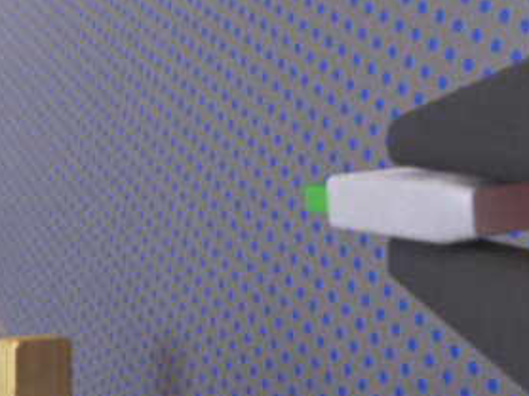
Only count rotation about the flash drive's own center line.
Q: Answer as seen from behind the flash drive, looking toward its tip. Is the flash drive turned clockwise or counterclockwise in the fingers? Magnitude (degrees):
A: 4 deg counterclockwise
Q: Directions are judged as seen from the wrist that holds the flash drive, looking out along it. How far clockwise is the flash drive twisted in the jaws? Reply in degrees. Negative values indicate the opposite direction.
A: -4
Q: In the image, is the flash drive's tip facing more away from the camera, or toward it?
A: Away
